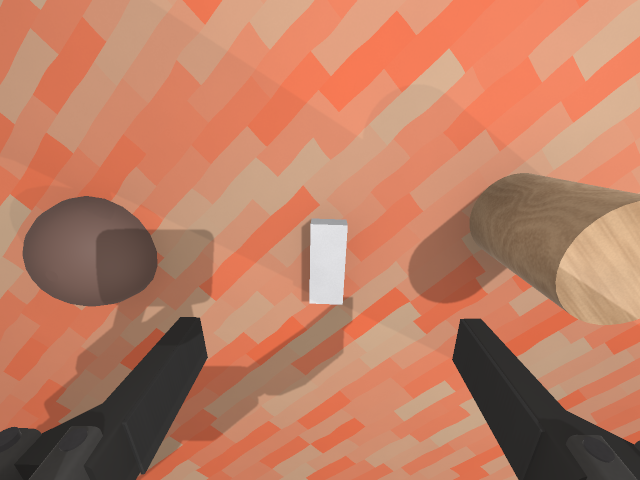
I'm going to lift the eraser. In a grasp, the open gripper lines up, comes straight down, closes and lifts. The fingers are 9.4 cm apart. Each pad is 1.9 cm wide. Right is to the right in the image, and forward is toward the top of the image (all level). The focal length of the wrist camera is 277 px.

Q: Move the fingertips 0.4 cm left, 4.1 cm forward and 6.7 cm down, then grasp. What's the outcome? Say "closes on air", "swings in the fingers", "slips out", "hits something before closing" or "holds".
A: closes on air

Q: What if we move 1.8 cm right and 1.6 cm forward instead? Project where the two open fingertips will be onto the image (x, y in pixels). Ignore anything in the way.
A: (247, 303) and (515, 304)
